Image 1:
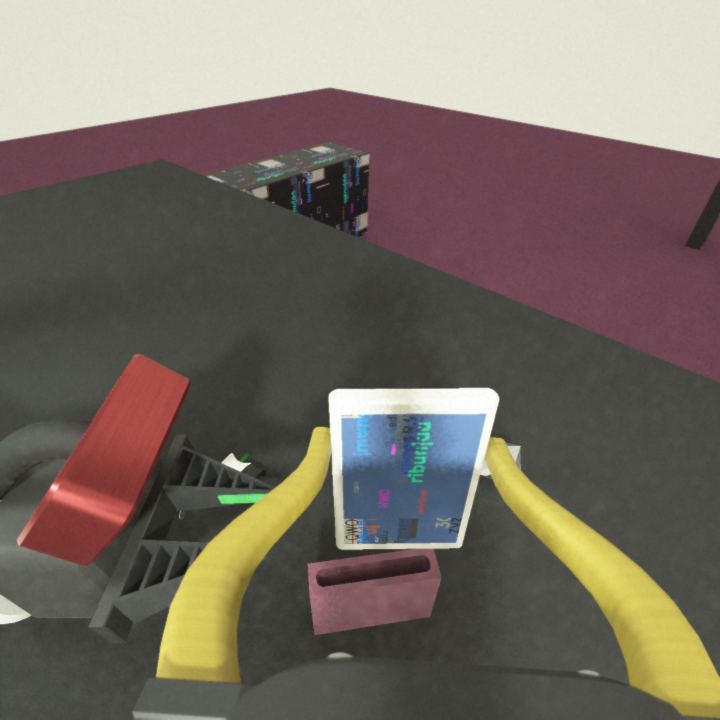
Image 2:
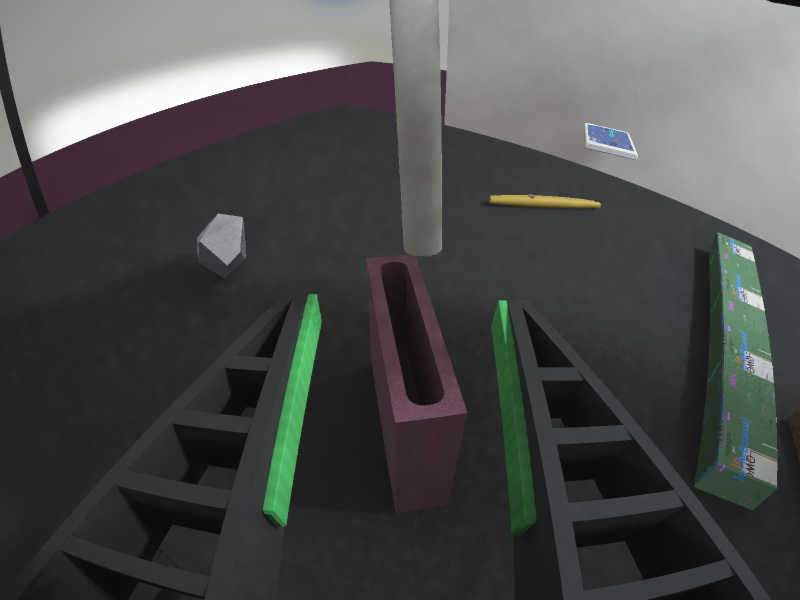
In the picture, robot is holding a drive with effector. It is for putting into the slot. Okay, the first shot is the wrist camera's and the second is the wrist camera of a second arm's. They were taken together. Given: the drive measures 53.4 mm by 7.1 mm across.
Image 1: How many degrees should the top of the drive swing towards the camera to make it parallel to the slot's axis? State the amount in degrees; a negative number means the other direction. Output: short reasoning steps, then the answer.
Tip at (398, 542)
50 mm back along its center line: (406, 464)
If it were straight, that would be at (409, 470)
The difference has a component of 6.2 px further from the camera
At about 2.3 px/mm, that's 6.2 / 2.3 = 2.7 mm
Its top leans asin(2.7 / 50) = 3° that way, so its tip points nearer to the camera
Final answer: 3
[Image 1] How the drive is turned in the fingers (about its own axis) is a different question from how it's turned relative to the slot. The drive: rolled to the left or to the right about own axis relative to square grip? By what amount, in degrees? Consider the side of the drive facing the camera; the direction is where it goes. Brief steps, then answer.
Across its tip, its midline runs from (339, 543) to (458, 541)
Square in the fingers, that would run from (339, 539) to (459, 545)
So it's rolled about 4° to the right
Final answer: 4° right
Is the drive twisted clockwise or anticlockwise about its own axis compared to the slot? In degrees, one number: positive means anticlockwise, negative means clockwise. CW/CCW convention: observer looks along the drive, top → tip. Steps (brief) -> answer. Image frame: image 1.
Across its tip, its midline runs from (339, 543) to (458, 541)
Matched to the slot, that would run from (339, 550) to (456, 534)
So it's rolled about 8° clockwise
Final answer: -8
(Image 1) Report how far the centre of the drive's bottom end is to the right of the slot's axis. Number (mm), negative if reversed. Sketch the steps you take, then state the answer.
Tip at (398, 542), slot at (374, 570)
Gap along the axis ≈ 30.0 mm
Pushed straight in, it lands at (394, 574)
Its miss has a component of 20.5 px to the right
Scale that way ≈ 2.14 px/mm
Offset = 20.5 / 2.14 = 9.6 mm
Final answer: 9.6
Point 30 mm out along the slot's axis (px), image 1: (376, 537)
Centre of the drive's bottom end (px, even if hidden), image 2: (416, 196)
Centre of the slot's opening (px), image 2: (407, 320)
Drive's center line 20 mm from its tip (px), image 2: (413, 114)
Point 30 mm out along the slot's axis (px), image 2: (409, 215)
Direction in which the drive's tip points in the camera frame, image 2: [0.05, 0.77, 0.63]
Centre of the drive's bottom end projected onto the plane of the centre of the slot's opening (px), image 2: (413, 298)
